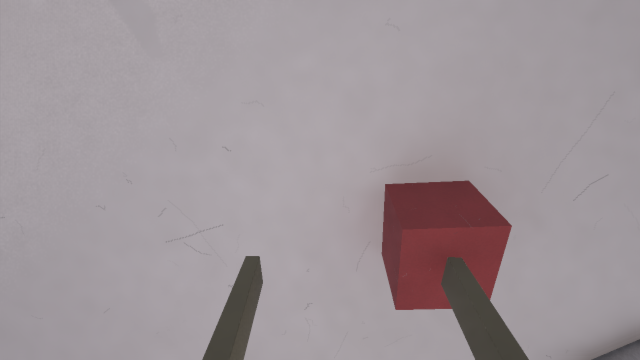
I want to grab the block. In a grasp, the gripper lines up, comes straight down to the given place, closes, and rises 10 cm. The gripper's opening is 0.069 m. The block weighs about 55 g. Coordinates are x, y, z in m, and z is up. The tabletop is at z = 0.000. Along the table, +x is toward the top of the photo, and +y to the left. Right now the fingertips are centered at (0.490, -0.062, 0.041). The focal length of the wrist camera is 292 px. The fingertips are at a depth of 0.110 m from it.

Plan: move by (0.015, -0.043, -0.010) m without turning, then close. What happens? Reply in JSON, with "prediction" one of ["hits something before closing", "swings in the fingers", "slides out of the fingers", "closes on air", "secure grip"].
{"prediction": "secure grip"}

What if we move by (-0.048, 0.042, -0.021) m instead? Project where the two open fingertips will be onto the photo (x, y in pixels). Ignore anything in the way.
(197, 308) and (329, 310)

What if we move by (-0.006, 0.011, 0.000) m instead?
(233, 280) and (411, 282)
